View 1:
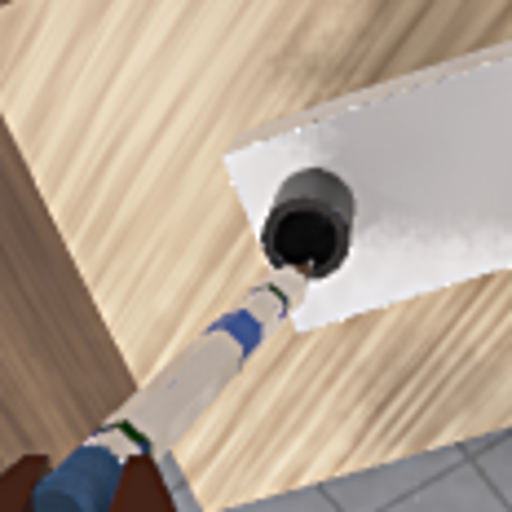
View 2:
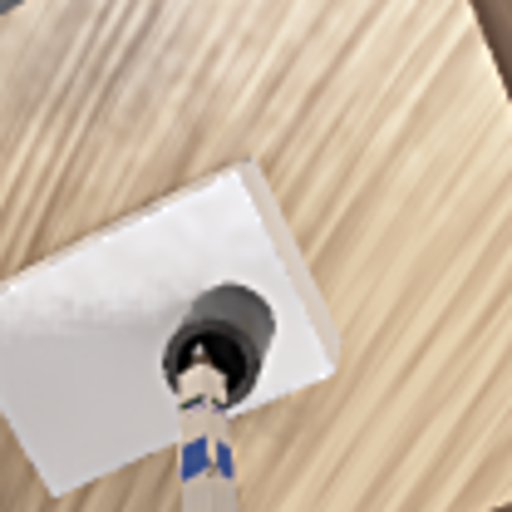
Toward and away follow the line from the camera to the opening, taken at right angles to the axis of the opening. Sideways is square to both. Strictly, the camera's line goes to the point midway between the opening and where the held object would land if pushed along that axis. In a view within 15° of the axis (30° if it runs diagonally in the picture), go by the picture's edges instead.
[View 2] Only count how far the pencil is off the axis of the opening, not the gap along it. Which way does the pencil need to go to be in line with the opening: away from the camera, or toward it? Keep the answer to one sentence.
It needs to go away from the camera.

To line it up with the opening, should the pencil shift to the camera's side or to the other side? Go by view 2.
the other side

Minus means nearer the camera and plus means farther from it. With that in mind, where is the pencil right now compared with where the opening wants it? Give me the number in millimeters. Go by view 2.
-3 mm

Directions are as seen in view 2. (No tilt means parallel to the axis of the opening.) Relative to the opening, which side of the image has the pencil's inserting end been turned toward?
Left

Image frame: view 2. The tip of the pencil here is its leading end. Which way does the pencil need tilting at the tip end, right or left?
Right

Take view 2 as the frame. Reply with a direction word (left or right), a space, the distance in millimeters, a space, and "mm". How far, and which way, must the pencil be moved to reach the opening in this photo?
right 4 mm
